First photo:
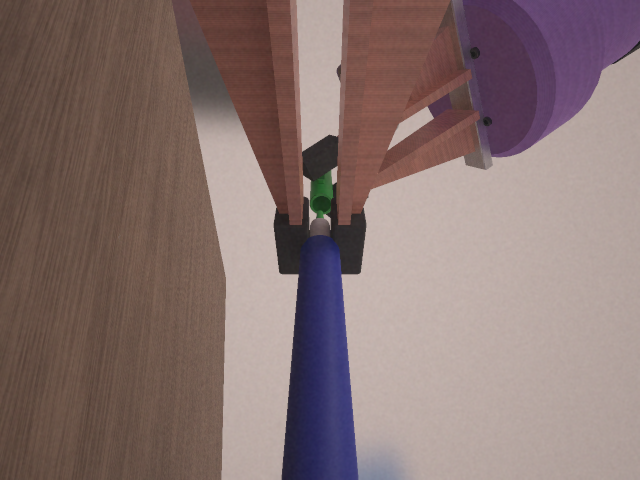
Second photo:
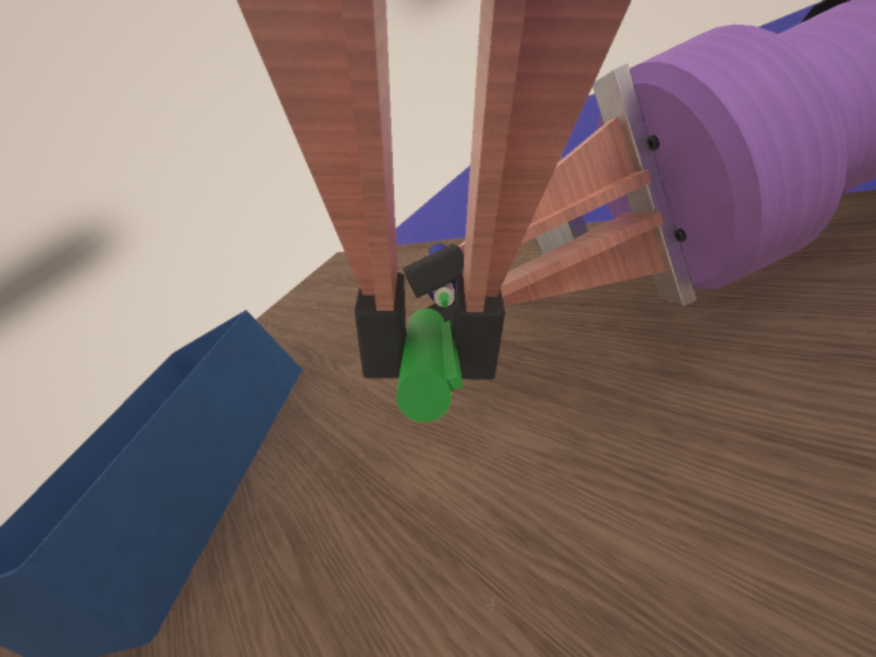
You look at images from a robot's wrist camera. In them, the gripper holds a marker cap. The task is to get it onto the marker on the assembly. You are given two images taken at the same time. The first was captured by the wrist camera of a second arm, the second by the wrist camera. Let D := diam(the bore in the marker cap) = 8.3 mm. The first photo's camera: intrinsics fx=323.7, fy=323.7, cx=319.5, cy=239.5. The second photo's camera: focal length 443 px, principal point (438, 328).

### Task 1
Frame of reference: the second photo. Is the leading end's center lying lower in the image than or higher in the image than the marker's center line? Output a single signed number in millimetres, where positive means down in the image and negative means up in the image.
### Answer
1.9

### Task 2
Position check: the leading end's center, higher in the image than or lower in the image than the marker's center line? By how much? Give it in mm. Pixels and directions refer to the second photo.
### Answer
1.9 mm lower

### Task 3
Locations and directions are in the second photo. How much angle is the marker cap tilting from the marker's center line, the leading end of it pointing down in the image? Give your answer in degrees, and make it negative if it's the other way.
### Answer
0
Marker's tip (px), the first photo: (320, 212)
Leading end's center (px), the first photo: (321, 204)
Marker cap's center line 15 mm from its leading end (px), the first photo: (321, 189)
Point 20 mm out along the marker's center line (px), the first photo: (320, 189)
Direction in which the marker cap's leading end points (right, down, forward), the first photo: [0.00, 0.57, -0.82]
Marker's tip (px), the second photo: (444, 303)
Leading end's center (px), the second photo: (426, 325)
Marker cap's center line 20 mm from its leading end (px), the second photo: (425, 348)
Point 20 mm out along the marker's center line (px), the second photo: (446, 320)
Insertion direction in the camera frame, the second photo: [-0.01, -0.30, 0.95]
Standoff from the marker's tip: 18.4 mm
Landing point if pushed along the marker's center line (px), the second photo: (427, 309)
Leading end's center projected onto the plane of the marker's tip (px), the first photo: (321, 226)
